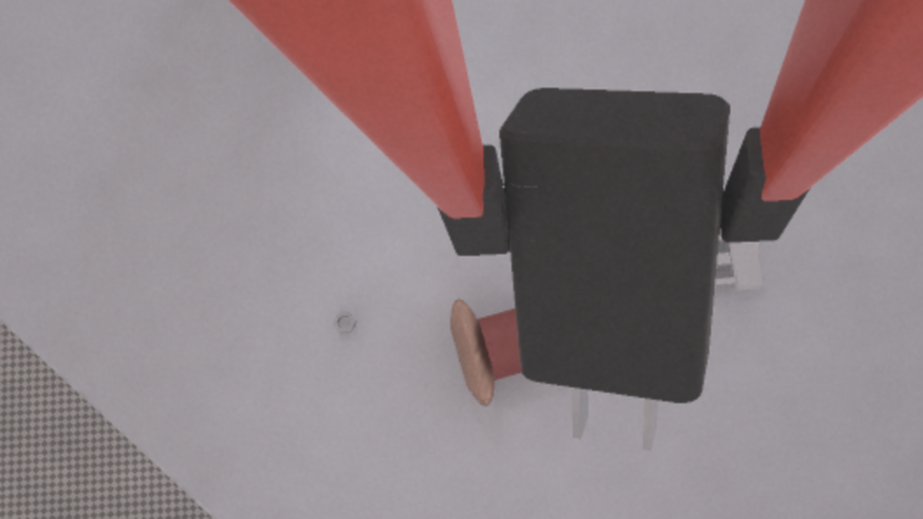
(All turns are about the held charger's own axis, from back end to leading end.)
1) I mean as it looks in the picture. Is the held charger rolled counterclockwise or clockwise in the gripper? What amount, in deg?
Clockwise, 15°
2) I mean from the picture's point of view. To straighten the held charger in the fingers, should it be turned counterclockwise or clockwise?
Counterclockwise
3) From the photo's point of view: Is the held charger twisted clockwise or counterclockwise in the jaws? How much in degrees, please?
Clockwise, 15°
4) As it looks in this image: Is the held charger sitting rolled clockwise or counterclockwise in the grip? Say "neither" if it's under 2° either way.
Clockwise
